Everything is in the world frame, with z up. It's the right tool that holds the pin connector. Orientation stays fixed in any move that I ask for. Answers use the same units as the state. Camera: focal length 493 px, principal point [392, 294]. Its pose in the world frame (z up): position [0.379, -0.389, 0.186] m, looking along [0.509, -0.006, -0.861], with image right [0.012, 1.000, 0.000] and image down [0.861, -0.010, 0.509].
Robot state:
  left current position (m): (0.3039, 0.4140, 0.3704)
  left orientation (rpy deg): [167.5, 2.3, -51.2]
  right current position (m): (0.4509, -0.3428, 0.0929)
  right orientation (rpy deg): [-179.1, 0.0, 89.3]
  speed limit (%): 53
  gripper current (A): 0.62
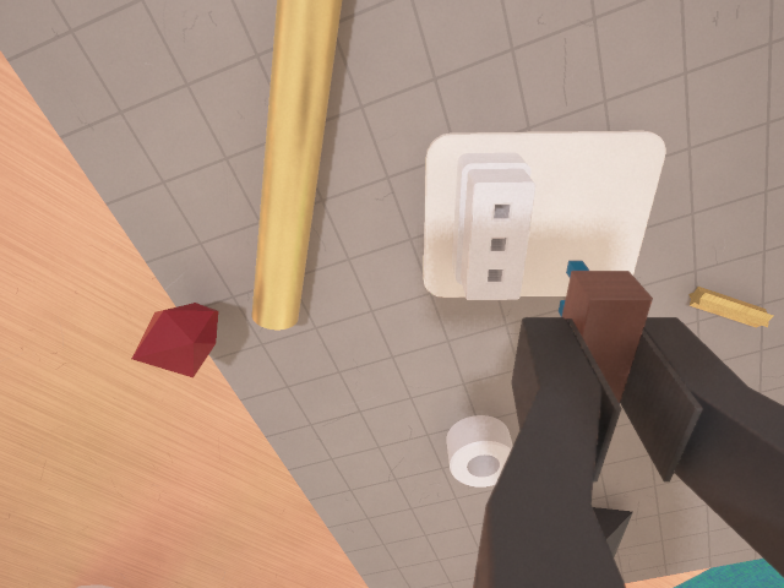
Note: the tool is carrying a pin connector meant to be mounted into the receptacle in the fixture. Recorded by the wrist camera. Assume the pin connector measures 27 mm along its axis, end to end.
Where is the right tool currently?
(0.4509, -0.3428, 0.0929)

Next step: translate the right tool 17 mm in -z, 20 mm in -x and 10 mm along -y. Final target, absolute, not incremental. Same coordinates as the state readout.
(0.4309, -0.3528, 0.0759)

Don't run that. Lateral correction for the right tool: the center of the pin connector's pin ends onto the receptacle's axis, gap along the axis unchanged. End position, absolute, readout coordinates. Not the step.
(0.4514, -0.3535, 0.0929)
